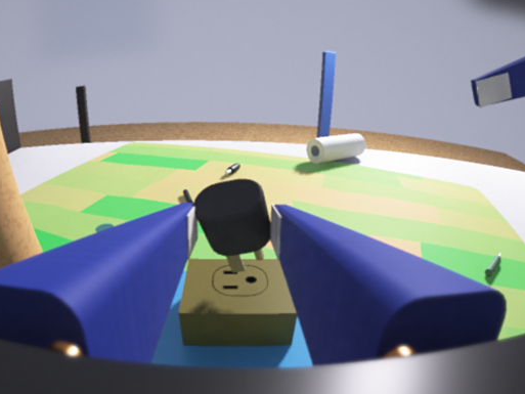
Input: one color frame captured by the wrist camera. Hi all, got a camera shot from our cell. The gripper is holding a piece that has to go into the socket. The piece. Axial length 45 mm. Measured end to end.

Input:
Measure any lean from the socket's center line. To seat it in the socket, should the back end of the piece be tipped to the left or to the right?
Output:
right

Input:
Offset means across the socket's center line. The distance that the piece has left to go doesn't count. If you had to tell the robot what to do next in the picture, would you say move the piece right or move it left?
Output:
I'd say move it left.

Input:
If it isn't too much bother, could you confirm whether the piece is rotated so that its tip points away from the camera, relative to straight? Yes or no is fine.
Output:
Yes

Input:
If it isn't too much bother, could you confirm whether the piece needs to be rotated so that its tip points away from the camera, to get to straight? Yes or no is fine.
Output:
No

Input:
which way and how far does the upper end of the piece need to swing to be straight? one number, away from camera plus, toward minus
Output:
+21.7°
